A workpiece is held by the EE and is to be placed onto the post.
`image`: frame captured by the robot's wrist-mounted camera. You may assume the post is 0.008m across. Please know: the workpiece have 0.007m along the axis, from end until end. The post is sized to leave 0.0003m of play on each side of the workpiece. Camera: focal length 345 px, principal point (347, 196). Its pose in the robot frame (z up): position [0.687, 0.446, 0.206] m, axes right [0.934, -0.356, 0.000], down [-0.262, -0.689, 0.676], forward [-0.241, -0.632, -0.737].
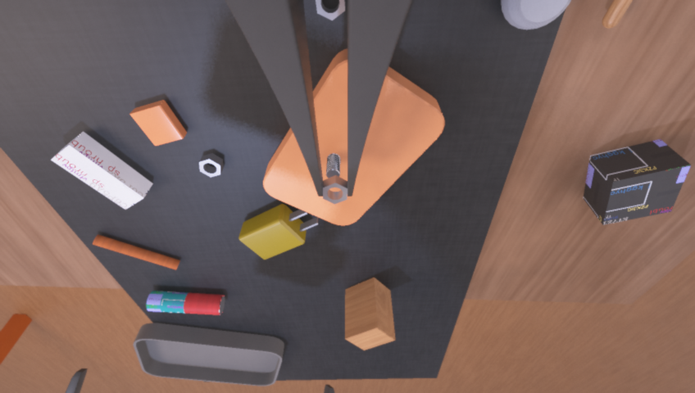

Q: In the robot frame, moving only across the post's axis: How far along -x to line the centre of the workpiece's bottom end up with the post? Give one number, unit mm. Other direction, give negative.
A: +0.8

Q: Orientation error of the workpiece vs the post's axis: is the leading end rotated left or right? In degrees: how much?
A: 0.0 degrees

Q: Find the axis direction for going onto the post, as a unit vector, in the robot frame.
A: [0.00, 0.00, -1.00]

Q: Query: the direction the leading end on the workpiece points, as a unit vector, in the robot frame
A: [-0.01, -0.03, -1.00]

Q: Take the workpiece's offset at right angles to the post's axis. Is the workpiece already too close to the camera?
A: No

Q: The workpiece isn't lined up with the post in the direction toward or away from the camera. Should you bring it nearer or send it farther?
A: Nearer

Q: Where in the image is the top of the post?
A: (333, 174)

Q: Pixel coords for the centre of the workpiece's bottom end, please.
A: (335, 185)

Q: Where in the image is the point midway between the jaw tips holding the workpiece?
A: (335, 190)

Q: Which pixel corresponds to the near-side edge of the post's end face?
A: (333, 169)

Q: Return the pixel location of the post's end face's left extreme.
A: (326, 174)

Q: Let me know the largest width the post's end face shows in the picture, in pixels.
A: 14 px

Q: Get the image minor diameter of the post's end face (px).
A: 11 px

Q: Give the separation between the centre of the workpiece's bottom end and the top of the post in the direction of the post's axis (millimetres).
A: 7.2 mm

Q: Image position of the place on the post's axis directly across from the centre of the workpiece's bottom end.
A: (332, 183)
